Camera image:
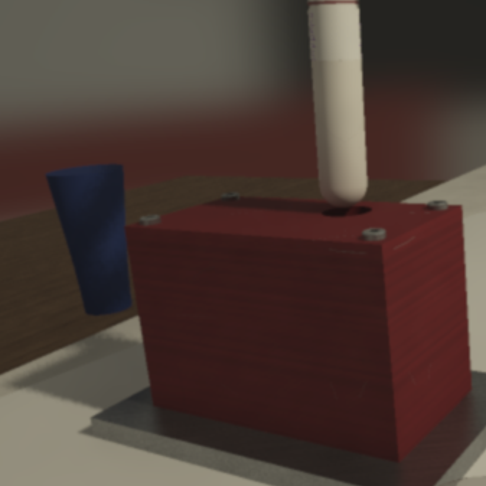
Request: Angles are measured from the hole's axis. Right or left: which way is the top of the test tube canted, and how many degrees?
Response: Right, 2 degrees
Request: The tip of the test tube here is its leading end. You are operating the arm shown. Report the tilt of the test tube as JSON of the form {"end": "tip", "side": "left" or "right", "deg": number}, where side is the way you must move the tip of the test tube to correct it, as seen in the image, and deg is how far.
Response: {"end": "tip", "side": "right", "deg": 2}
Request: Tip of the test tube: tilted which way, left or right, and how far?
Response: 2° to the left
